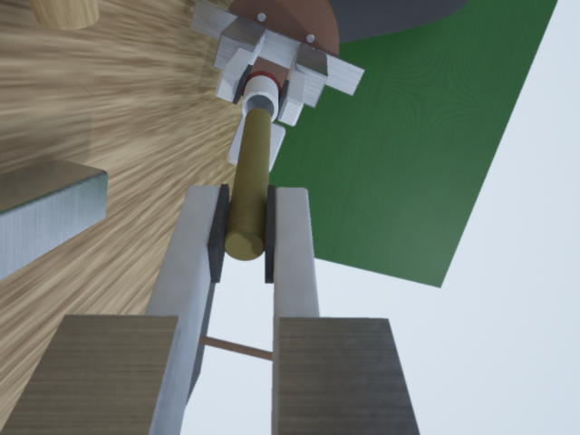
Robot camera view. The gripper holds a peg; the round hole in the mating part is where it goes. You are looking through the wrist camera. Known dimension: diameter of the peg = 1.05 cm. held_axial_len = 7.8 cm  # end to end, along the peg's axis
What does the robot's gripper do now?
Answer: It's lined up and straight, so slide it straight in.

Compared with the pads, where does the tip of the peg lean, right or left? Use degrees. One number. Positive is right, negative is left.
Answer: 0
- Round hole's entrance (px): (259, 109)
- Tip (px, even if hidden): (258, 119)
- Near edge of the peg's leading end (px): (259, 108)
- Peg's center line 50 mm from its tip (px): (251, 185)
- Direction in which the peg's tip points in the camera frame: [-0.02, -0.59, 0.81]
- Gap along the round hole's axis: 11 mm
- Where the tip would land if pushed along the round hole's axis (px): (259, 109)
